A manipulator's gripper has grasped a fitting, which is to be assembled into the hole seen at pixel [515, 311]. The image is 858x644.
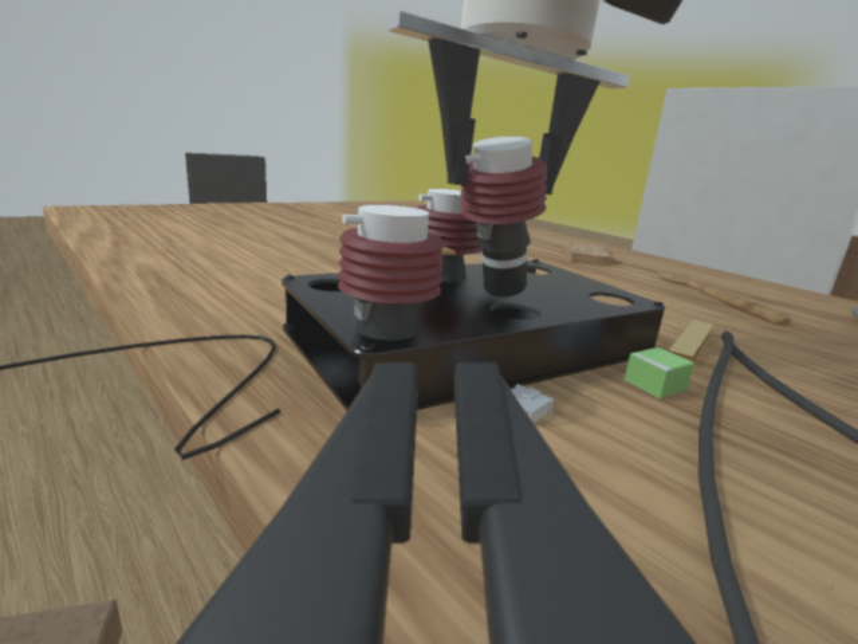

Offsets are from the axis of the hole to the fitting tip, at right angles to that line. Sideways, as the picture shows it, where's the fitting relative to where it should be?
Too far left
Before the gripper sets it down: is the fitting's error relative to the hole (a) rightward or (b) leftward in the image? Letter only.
b
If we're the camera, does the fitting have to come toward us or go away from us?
toward us
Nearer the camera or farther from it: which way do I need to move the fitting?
Nearer the camera.
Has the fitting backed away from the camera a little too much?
Yes
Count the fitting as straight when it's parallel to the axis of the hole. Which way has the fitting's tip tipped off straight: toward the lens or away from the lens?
Away from the lens, by 13°.
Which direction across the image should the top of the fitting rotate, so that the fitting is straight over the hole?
Right
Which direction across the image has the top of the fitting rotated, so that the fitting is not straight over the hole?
Left
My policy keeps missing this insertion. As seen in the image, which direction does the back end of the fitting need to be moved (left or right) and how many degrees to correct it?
Right, 7 degrees
